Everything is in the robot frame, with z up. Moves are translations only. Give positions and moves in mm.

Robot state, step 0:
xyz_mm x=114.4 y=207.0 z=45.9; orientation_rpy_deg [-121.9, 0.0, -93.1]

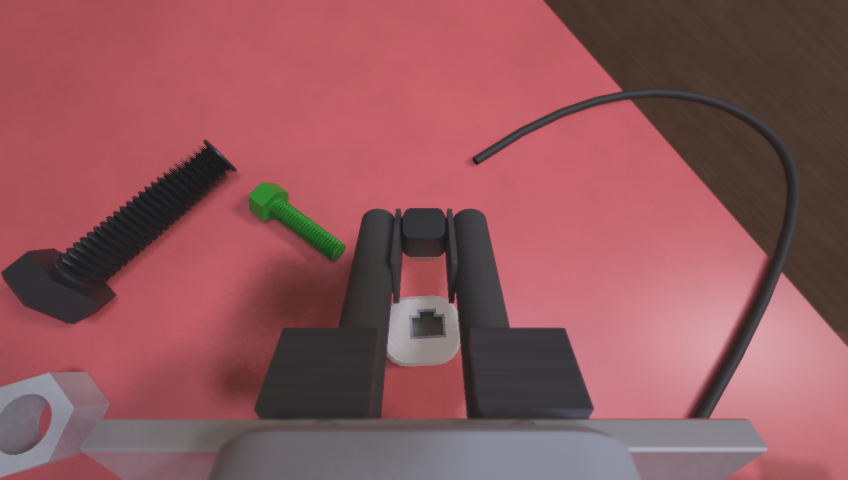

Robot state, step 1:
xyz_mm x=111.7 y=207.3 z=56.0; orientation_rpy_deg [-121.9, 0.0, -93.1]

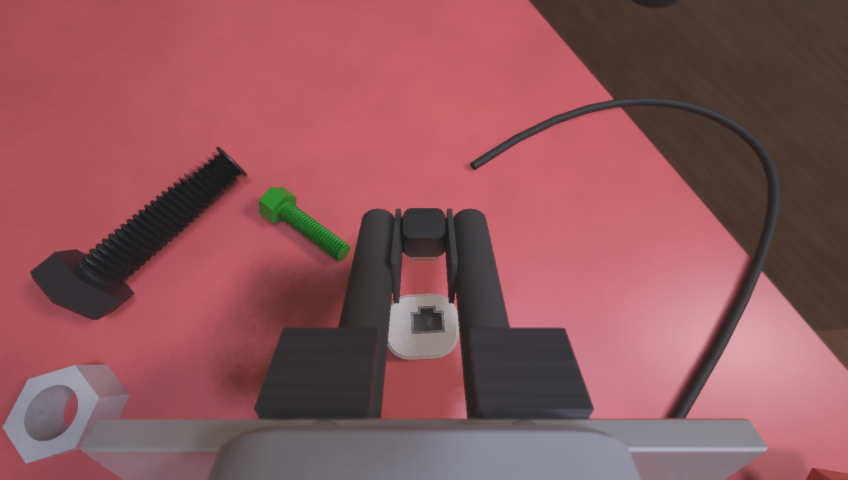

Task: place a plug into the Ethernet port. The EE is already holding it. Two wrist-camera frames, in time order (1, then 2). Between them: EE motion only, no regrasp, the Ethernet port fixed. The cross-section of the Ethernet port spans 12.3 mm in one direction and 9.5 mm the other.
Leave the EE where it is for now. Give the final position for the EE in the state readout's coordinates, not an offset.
x=111.7 y=207.3 z=56.0
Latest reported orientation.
[-121.9, 0.0, -93.1]
